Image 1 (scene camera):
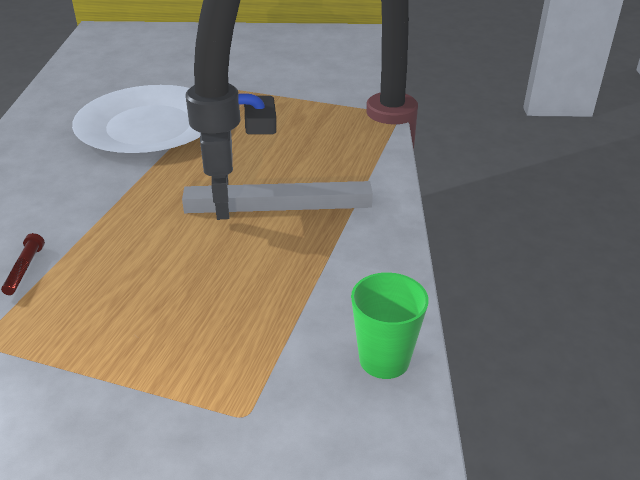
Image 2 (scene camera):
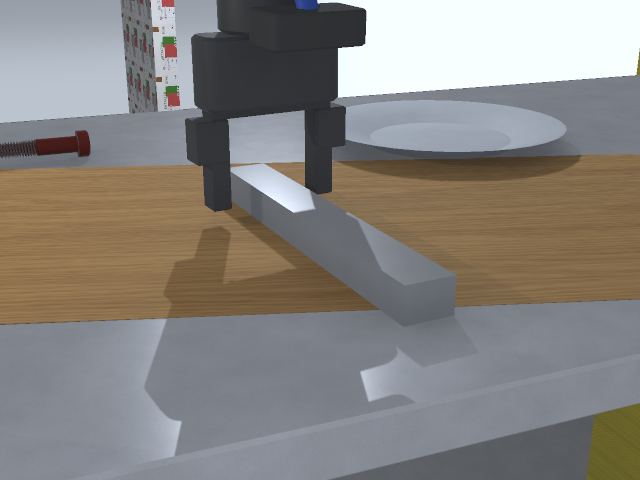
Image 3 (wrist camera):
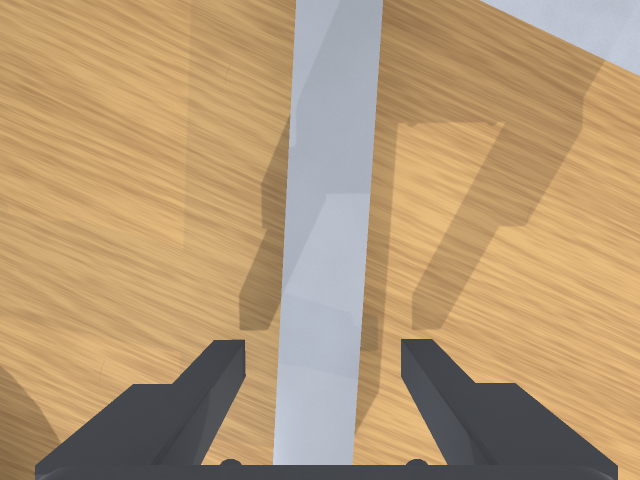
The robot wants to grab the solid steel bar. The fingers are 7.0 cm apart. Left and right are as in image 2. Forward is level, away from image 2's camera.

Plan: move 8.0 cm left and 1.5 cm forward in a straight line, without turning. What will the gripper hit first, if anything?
The solid steel bar
